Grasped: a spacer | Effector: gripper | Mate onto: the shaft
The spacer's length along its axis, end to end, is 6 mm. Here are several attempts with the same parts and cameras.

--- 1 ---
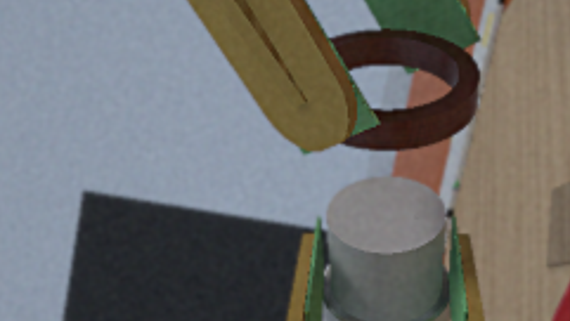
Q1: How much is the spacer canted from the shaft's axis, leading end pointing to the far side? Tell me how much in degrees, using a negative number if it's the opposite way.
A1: 0

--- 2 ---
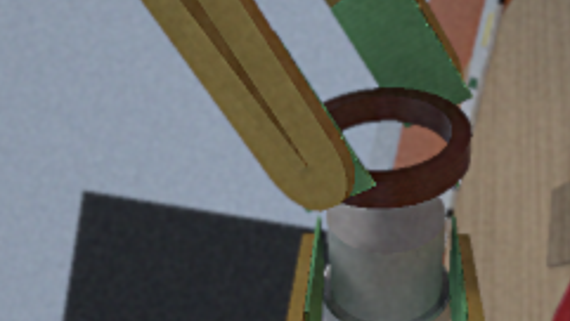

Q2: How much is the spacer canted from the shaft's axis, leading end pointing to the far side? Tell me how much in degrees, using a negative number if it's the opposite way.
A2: -1

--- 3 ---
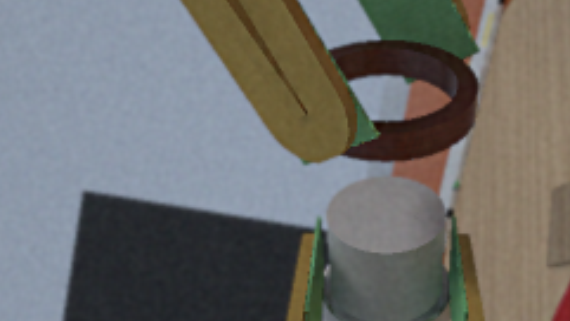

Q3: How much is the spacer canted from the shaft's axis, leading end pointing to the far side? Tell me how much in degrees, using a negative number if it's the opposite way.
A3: 0

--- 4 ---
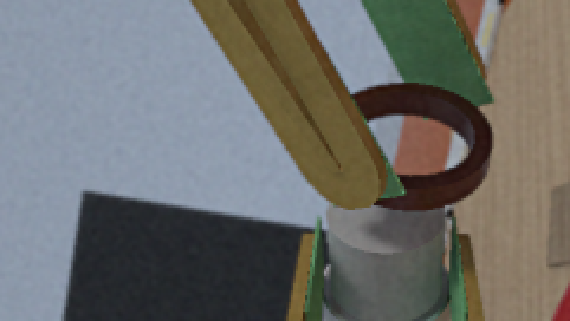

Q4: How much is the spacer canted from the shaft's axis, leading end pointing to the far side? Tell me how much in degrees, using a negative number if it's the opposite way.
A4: 5

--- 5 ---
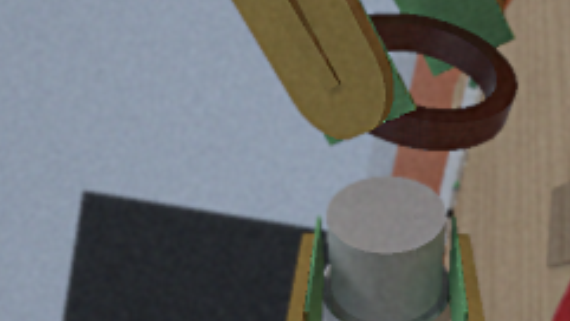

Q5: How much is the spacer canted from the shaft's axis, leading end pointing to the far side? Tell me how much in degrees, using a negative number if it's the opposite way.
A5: 3

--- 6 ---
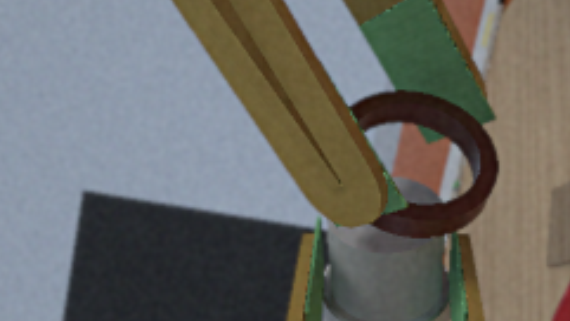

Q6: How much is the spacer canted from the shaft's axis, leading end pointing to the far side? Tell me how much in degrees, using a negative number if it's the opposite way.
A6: 13

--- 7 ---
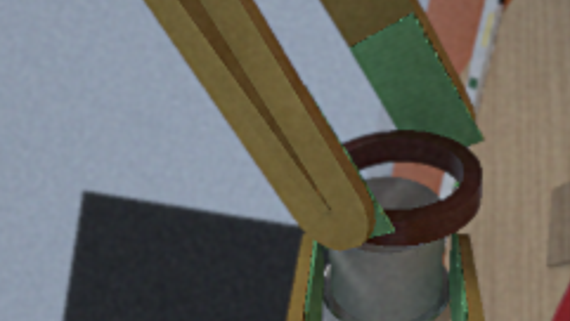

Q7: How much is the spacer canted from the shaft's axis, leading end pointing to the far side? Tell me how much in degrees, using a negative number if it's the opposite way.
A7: -4

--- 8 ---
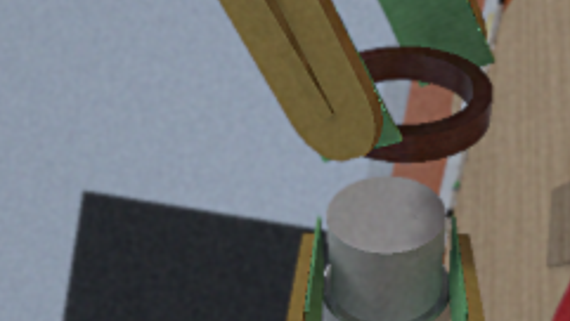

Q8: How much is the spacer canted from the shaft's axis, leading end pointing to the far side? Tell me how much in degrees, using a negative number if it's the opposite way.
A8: 0
